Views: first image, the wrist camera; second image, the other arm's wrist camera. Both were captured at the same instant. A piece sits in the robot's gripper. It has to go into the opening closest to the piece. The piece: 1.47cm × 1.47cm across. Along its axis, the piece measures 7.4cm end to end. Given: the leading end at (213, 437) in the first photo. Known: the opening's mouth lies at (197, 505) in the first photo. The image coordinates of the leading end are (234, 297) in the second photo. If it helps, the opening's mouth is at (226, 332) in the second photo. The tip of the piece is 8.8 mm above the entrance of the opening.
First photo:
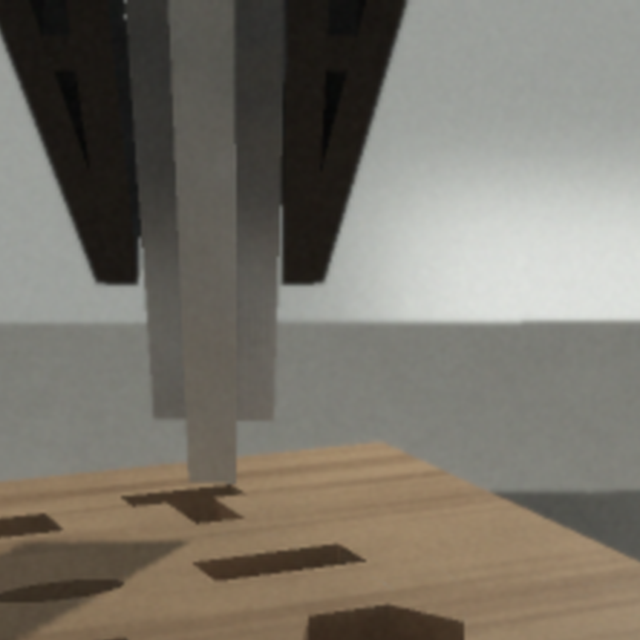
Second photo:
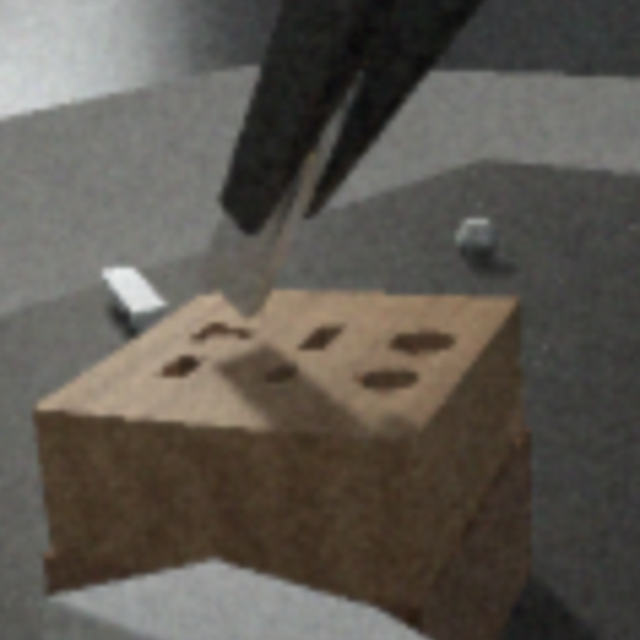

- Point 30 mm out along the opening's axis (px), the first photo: (192, 248)
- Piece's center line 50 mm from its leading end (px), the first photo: (205, 41)
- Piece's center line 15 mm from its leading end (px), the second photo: (253, 251)
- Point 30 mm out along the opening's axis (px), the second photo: (216, 213)
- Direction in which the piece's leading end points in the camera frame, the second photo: [-0.26, 0.77, 0.58]
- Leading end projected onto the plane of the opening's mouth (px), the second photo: (237, 331)
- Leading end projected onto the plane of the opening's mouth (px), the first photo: (214, 508)
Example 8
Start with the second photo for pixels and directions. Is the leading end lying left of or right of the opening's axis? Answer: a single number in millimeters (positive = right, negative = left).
3
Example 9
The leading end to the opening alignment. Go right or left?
Left
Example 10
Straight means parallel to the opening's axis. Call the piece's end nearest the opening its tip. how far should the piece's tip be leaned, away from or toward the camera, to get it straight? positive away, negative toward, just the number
-25.3°
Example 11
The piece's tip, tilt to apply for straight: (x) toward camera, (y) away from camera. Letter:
x
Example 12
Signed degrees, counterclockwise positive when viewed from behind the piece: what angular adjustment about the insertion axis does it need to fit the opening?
+23.2
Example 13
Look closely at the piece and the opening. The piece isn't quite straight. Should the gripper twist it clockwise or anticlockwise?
anticlockwise
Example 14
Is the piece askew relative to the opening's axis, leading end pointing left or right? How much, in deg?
Left, 21.4°
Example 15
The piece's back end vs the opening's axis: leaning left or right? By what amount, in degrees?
Right, 21.4°
